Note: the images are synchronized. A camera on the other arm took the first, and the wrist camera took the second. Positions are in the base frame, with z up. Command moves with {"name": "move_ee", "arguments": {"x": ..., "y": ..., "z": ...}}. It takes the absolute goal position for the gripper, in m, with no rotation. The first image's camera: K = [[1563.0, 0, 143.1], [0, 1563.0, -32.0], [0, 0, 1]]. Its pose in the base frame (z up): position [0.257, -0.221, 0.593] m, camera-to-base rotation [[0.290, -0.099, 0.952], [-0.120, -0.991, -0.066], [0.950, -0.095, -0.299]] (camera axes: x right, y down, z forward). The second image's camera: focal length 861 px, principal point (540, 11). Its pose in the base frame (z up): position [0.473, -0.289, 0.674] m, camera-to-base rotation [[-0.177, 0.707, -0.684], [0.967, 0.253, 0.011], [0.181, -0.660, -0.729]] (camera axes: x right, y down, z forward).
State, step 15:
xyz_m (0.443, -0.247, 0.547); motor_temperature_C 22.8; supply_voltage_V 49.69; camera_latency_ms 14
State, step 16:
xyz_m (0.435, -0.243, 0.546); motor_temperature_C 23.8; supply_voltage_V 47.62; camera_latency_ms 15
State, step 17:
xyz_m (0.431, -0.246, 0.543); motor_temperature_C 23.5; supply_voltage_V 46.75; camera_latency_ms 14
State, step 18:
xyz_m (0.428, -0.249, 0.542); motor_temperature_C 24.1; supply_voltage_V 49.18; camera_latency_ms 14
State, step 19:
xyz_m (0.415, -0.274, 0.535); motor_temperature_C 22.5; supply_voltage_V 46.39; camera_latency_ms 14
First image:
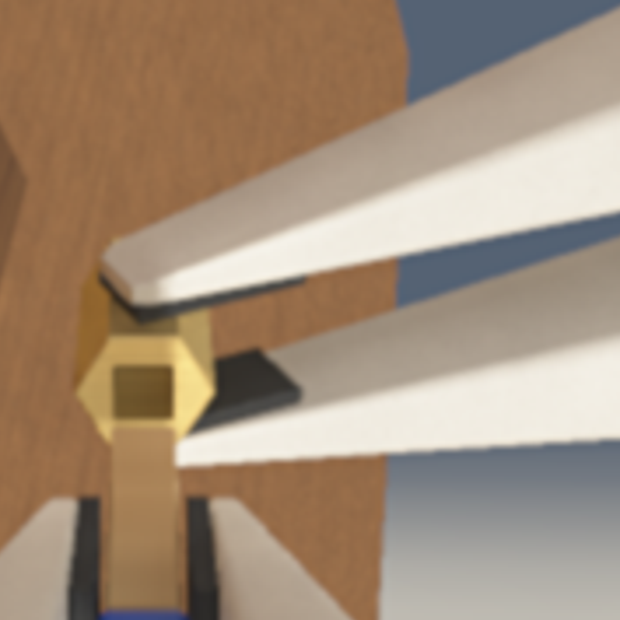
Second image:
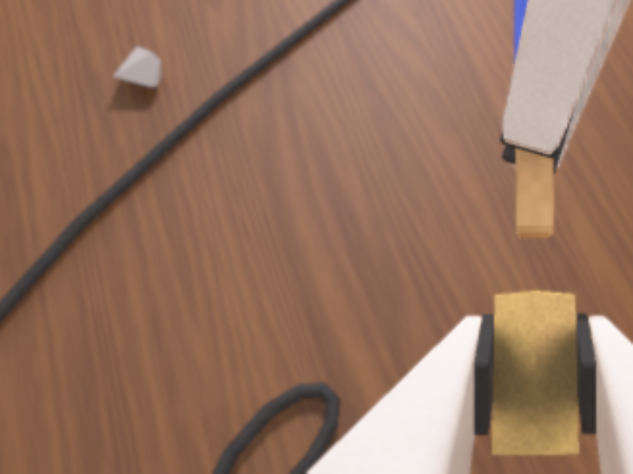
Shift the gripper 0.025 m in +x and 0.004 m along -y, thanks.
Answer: {"name": "move_ee", "arguments": {"x": 0.440, "y": -0.278, "z": 0.535}}
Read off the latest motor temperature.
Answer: 22.5 C
